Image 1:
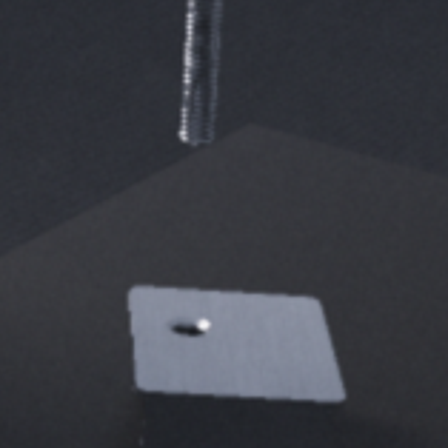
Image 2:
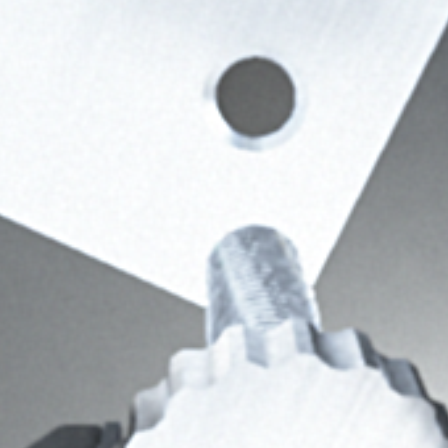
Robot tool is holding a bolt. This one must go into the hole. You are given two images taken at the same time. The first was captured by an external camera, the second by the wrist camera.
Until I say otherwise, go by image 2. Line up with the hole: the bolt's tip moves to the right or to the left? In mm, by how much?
0 mm
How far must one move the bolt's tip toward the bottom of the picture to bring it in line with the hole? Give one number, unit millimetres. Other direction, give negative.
-7
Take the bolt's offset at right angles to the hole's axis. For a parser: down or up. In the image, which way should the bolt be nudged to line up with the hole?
up
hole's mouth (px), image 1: (188, 326)
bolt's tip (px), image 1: (197, 138)
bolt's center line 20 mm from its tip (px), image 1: (200, 85)
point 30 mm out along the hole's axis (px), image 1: (195, 253)
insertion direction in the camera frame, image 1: [-0.11, 0.82, 0.56]
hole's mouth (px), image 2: (255, 99)
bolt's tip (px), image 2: (254, 268)
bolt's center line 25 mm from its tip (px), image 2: (264, 335)
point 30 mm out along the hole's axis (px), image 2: (256, 138)
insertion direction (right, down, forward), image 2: [-0.02, -0.33, 0.94]
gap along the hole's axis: 72 mm
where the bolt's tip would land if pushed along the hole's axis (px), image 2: (253, 140)
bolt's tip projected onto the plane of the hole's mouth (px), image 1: (181, 319)
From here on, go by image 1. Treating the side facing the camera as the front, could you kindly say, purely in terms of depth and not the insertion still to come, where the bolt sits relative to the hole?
Behind it
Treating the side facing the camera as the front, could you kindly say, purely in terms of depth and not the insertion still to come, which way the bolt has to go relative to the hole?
Toward the front
